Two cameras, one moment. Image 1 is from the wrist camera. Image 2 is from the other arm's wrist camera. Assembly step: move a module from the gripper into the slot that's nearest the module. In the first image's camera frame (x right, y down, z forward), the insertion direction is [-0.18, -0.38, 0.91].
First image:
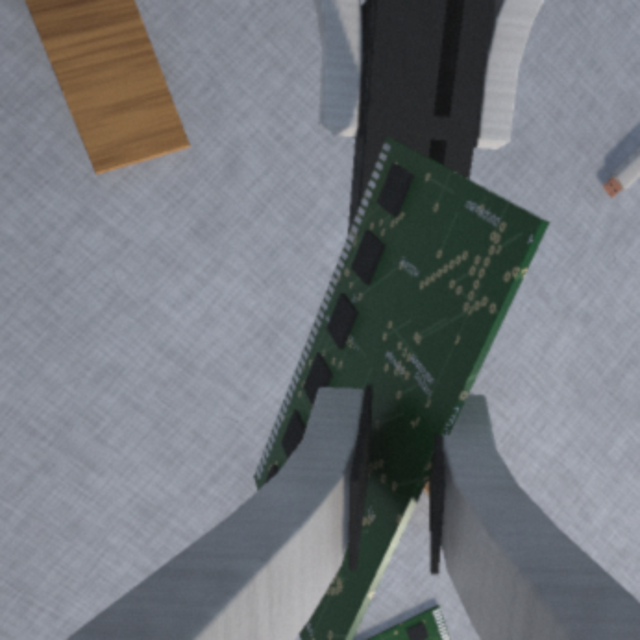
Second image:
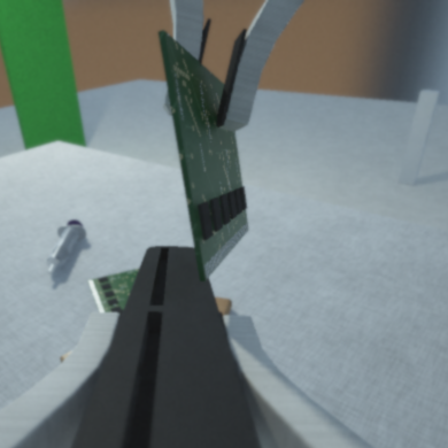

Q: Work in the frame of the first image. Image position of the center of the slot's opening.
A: (416, 322)
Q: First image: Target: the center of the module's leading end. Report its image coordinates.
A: (318, 319)
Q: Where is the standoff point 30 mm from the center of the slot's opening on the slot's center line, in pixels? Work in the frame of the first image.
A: (444, 380)
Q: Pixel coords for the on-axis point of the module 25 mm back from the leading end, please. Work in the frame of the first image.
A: (351, 373)
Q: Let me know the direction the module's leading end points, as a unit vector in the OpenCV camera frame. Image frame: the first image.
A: [-0.37, -0.40, 0.84]
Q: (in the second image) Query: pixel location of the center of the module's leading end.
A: (230, 249)
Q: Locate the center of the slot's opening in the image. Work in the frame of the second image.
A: (161, 268)
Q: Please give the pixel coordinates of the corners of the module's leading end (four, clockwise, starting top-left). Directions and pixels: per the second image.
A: (244, 231), (248, 231), (207, 279), (201, 279)
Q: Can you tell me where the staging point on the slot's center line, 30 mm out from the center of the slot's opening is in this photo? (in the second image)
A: (163, 183)
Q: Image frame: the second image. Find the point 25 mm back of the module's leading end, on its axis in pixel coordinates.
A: (220, 177)
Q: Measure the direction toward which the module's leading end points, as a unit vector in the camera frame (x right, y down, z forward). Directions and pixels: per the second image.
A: [0.17, 0.96, 0.21]
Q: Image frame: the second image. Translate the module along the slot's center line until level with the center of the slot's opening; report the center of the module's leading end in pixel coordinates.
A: (229, 272)
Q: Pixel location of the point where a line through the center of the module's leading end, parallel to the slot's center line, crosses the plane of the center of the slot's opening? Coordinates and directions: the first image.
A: (316, 305)
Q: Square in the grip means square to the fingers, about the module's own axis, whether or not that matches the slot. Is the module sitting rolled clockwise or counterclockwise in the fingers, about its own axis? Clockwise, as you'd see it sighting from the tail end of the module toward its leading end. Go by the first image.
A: Clockwise
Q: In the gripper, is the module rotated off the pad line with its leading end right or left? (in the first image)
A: Left
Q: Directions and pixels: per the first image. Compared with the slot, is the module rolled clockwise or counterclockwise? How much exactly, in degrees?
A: 17° clockwise
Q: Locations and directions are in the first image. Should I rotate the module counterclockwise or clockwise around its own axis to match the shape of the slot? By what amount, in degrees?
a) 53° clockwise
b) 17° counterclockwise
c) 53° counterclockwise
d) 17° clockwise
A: b
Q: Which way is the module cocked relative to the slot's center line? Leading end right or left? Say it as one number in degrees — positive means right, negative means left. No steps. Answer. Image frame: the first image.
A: -10
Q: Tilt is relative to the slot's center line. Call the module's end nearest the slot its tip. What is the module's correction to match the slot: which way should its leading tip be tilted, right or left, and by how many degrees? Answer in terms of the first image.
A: Right, 10 degrees
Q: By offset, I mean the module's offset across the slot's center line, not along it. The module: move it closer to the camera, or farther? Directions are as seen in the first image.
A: Farther
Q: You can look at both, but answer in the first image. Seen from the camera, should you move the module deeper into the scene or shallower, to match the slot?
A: Deeper
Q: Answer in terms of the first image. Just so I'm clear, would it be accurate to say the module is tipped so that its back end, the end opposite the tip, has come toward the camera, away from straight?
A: No
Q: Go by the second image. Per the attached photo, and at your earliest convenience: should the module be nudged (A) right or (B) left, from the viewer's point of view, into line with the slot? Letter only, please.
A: B
